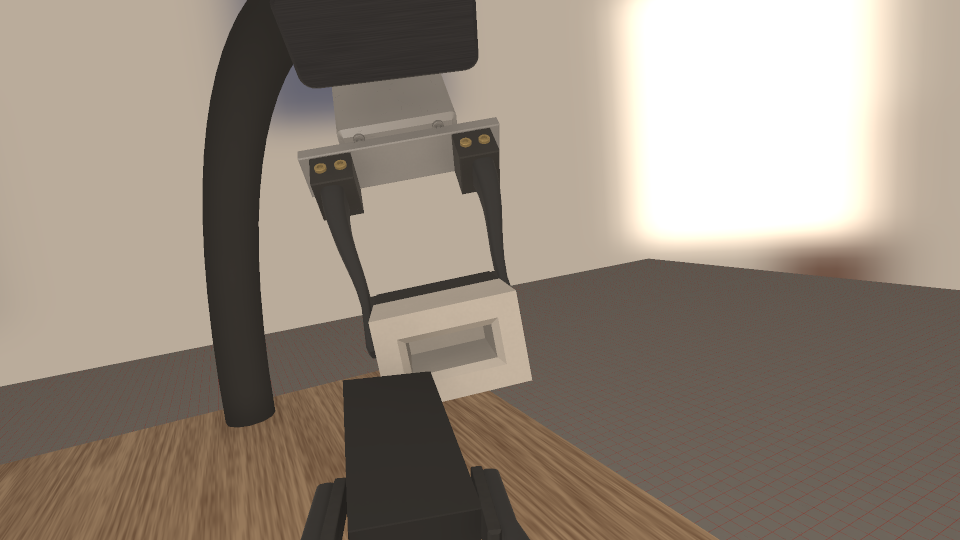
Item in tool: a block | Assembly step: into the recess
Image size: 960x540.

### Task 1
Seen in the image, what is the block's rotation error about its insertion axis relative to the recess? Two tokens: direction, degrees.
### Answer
clockwise 10

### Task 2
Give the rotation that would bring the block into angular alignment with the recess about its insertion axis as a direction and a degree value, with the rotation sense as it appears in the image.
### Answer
anticlockwise 10 deg

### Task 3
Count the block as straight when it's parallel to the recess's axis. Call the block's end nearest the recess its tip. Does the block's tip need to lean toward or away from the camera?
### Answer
It needs to lean away from the camera.

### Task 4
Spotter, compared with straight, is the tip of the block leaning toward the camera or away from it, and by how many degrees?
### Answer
Toward the camera, 10°

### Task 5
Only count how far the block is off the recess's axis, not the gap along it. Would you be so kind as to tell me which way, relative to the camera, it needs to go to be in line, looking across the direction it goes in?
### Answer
Toward the camera

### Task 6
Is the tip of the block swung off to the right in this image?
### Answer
No.

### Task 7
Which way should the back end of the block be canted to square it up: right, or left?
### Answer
It should be canted left.

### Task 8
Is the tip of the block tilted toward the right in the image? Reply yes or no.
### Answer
no

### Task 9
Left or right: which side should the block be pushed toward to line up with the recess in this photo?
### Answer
right

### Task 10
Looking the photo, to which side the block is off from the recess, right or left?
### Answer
Left

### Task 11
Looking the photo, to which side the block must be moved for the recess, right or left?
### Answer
Right
